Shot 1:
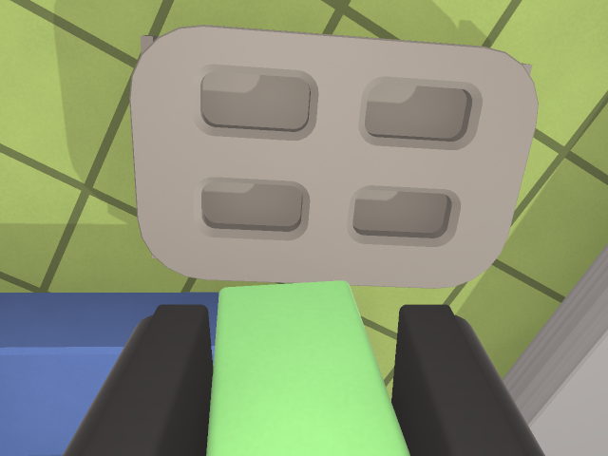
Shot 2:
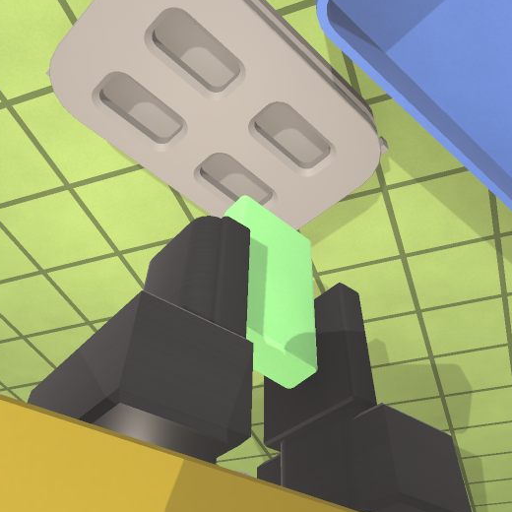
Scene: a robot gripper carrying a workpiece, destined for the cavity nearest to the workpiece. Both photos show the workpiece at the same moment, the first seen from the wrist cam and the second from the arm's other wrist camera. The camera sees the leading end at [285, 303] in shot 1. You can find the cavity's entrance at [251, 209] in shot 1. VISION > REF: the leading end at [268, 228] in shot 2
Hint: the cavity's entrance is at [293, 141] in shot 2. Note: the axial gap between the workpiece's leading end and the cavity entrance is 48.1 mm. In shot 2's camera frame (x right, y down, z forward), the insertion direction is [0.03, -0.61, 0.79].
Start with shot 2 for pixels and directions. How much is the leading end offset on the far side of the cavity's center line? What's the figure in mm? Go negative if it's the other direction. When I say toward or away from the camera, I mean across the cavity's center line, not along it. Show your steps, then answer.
Shot 2: leading end at [268, 228], cavity at [293, 141]
Shot 1: leading end at [285, 303], cavity at [251, 209]
Let g be the gap along the axis, d the offset away from shot 2's camera, and s the offset to the right in shot 2
s ≈ -6.4 mm
In shot 2 it looks 21.9 mm out along the axis: 0.55 g + 0.84 d + 0.03 s = 21.9
In shot 1 it looks 15.6 mm out along the axis: 0.35 g - 0.6 d + 0.72 s = 15.6
Solving: g = 48.4 mm, d = -5.4 mm
Answer: -5.4
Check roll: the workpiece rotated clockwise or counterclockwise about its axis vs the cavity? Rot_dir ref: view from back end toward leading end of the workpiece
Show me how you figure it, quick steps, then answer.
Across its leading end, its midline runs from [233, 203] to [301, 252]
Matched to the cavity, that would run from [235, 201] to [299, 253]
So it's rolled about 4° counterclockwise
Answer: Counterclockwise
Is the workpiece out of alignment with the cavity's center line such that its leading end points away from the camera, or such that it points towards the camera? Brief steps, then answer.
If it were straight, the workpiece would be seen about 43° from end-on
It's seen about 38° from end-on
Its back end leans 43 - 38 = 5° towards the camera, so its leading end points away from the camera
Answer: Away
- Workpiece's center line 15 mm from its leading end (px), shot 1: [293, 364]
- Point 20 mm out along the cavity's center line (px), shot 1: [247, 240]
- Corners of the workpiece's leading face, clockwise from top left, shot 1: [218, 286], [349, 278], [347, 320], [222, 328]
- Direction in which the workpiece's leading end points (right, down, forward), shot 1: [-0.11, -0.44, 0.89]
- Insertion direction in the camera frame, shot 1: [-0.05, -0.38, 0.92]
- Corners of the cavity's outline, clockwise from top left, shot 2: [249, 127], [278, 102], [335, 153], [306, 175]
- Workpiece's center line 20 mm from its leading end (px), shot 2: [264, 284]
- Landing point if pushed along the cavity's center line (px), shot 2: [273, 127]
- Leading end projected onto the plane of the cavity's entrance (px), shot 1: [282, 208]
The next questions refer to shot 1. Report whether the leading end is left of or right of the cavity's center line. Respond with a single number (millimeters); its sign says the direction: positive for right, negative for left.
8.2
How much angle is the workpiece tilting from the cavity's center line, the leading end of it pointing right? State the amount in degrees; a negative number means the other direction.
-4
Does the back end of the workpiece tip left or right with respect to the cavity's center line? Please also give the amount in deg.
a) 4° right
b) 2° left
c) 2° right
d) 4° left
a
